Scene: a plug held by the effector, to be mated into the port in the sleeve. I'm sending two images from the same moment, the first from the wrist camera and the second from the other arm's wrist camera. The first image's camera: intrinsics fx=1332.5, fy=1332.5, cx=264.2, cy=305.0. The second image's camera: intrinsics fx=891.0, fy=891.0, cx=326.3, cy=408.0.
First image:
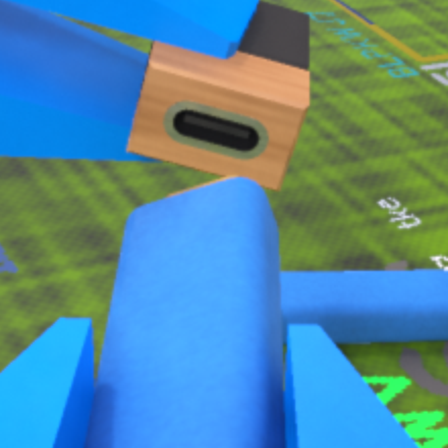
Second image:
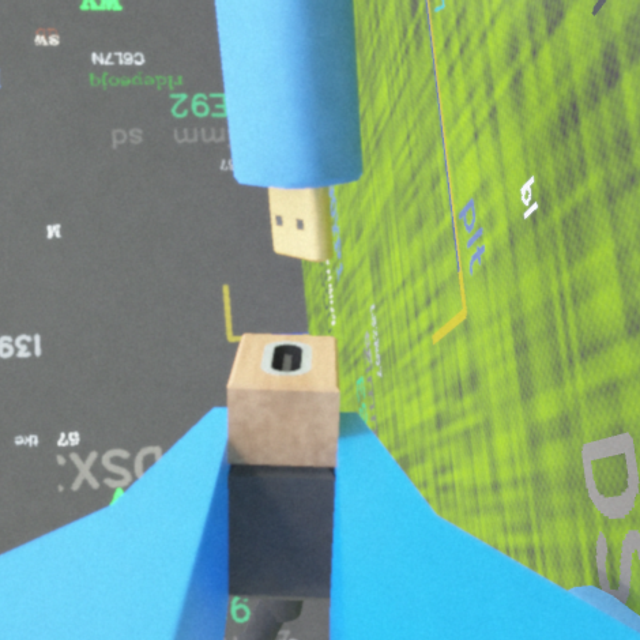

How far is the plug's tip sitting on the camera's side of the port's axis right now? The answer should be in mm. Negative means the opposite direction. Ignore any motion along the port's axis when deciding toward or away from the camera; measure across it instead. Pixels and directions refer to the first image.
-1
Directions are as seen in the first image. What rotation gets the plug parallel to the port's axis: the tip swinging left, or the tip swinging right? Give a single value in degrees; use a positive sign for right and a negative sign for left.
1
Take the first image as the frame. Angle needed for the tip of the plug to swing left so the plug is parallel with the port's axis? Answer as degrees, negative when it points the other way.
-1
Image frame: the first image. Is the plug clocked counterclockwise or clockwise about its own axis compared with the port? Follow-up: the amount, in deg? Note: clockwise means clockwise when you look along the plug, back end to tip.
35° counterclockwise
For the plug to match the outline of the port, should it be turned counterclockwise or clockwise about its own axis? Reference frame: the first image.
clockwise
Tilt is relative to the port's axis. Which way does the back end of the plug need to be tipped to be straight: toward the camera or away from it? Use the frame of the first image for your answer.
The back end needs to be tipped away from the camera.
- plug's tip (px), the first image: [204, 195]
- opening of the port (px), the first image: [216, 130]
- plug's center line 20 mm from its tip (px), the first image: [197, 299]
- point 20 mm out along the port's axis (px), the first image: [202, 238]
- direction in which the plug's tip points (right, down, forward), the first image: [-0.01, -0.49, 0.87]
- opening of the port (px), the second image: [287, 357]
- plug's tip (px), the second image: [303, 255]
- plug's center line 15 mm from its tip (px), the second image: [289, 89]
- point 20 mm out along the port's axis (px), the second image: [291, 150]
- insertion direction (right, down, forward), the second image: [-0.04, 0.93, 0.37]
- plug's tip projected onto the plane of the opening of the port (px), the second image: [300, 358]
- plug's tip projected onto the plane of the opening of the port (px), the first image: [211, 141]
